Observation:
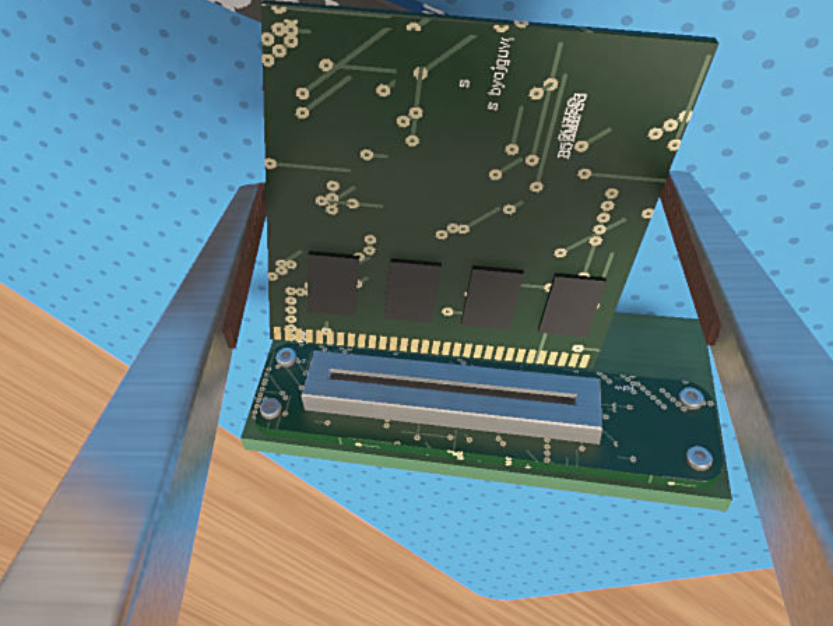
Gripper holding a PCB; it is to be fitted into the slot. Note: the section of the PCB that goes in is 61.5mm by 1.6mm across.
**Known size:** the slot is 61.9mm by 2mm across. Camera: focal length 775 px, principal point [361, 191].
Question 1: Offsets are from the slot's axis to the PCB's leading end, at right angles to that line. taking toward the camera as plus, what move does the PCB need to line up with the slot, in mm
-22.9 mm

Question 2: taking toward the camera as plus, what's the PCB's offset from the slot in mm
+22.9 mm

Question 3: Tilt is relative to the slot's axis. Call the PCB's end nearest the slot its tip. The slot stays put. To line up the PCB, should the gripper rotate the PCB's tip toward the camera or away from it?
Rotate the tip 4° away from the camera.

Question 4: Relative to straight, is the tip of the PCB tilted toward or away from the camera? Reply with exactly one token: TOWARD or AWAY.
TOWARD

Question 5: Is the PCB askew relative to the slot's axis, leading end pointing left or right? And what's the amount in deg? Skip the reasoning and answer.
left, 9°

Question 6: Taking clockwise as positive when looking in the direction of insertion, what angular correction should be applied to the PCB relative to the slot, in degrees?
7°

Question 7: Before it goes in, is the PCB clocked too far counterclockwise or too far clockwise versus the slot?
counterclockwise

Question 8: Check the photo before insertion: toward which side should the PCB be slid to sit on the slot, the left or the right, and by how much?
The right, 3.5 mm

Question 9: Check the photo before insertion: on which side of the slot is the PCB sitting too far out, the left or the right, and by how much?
The left, 3.5 mm

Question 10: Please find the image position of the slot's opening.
[448, 386]

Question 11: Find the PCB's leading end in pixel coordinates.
[430, 351]

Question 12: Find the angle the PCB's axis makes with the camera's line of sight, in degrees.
40°

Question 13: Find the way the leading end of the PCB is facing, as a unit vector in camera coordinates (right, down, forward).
[-0.06, 0.77, 0.63]

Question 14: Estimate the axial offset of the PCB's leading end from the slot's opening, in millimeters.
47.1 mm

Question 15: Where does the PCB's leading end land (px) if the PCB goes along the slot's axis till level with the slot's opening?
[439, 472]

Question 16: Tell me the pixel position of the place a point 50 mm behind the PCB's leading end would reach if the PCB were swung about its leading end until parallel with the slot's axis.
[415, 149]
